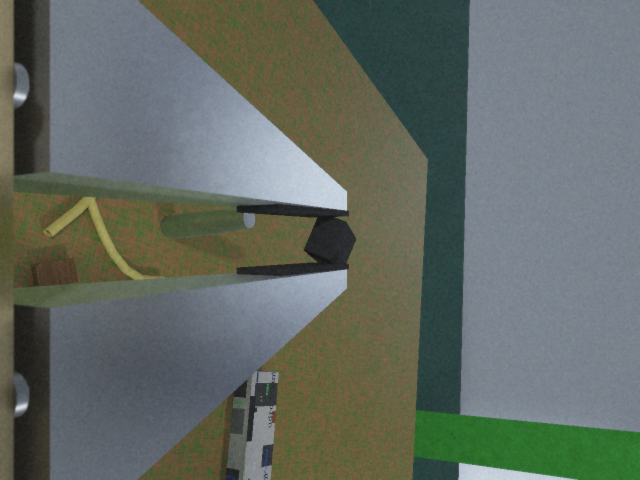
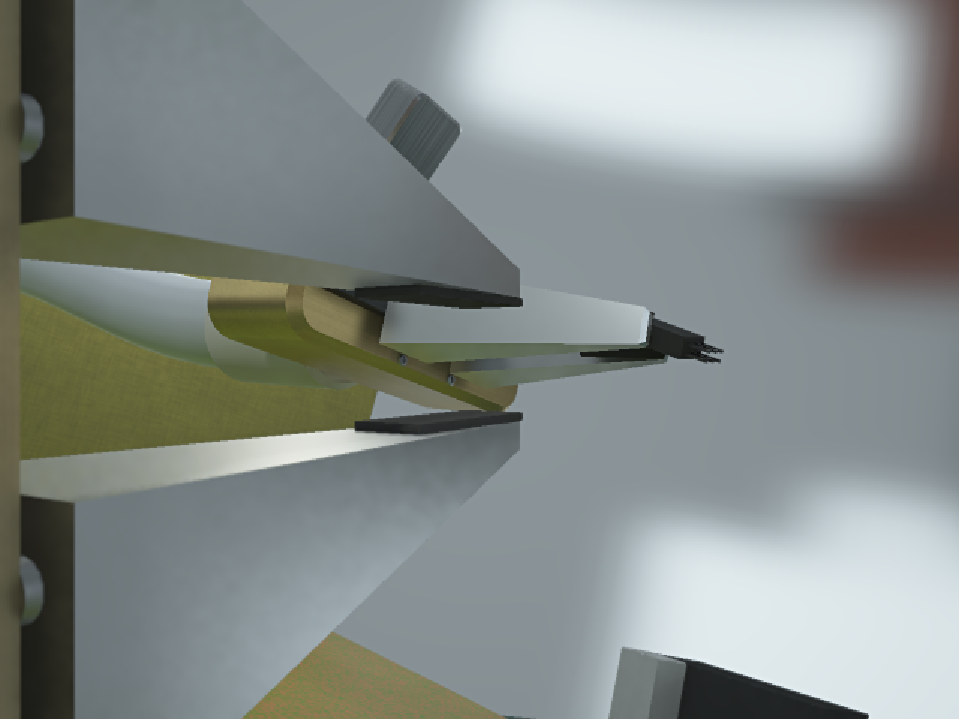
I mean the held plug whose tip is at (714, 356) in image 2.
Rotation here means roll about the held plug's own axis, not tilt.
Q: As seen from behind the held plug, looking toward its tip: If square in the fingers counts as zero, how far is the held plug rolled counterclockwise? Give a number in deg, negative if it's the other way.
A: -21
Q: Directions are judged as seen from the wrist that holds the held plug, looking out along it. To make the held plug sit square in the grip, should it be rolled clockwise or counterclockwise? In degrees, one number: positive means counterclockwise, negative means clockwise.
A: +21
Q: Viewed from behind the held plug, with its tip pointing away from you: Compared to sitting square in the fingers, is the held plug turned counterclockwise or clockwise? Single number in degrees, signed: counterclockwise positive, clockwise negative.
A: -21
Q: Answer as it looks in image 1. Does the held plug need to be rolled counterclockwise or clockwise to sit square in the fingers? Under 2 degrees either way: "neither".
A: Counterclockwise
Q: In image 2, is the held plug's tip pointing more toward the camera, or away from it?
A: Toward
